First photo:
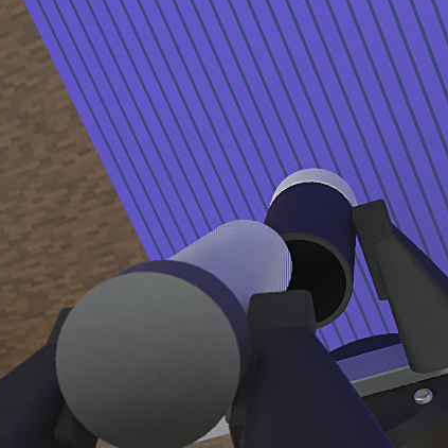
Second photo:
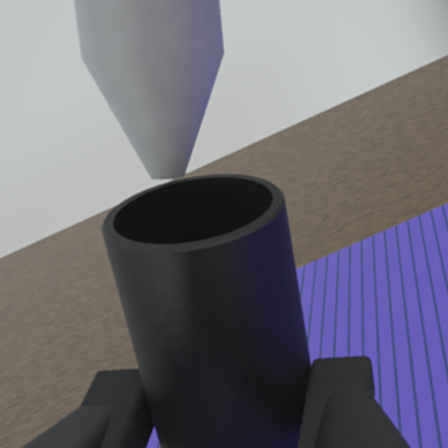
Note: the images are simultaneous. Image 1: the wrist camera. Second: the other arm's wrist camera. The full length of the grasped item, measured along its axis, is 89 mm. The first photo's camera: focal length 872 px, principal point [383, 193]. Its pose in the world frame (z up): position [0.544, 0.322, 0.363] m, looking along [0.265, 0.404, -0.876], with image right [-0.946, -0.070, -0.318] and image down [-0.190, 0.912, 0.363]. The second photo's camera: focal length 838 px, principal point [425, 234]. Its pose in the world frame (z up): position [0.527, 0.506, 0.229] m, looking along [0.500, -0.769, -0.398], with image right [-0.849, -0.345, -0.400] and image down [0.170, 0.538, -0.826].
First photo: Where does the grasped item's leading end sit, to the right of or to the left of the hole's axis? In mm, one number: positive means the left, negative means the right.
11
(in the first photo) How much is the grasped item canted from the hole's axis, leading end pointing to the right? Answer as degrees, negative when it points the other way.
4.9
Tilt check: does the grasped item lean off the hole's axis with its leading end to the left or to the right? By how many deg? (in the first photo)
4.9° right
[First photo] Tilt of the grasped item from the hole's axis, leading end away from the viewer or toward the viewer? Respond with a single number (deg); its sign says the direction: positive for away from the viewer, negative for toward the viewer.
11.4
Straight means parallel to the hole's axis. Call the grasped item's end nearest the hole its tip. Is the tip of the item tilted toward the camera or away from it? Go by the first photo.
away
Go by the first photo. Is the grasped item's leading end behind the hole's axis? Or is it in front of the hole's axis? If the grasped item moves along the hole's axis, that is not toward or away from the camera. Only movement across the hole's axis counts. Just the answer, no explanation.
in front
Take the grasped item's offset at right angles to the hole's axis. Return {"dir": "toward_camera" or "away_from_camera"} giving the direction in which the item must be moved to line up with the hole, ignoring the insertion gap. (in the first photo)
{"dir": "away_from_camera"}
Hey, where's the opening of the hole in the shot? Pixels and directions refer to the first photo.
[299, 283]
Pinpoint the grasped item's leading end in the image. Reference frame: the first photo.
[258, 253]
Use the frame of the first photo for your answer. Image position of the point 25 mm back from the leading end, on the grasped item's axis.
[238, 272]
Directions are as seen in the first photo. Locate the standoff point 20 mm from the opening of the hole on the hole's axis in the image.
[291, 321]
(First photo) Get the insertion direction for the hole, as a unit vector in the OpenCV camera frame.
[-0.01, -0.30, 0.95]
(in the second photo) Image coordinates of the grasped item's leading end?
[167, 176]
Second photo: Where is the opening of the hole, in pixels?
[194, 207]
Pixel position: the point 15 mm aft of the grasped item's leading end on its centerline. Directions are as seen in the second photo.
[156, 75]
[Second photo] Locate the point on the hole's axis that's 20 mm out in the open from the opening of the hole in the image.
[164, 68]
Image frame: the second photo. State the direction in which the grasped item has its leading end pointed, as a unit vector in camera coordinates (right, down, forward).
[0.03, 0.97, 0.25]
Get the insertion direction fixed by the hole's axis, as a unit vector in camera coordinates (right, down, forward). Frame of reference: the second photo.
[0.07, 0.89, 0.45]
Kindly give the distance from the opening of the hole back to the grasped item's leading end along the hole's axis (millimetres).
1
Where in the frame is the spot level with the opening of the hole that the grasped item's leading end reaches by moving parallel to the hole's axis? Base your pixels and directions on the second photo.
[169, 181]
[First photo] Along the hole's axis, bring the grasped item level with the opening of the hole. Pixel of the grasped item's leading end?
[258, 251]
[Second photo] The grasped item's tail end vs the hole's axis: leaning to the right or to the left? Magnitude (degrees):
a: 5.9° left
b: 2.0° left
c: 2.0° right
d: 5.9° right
d
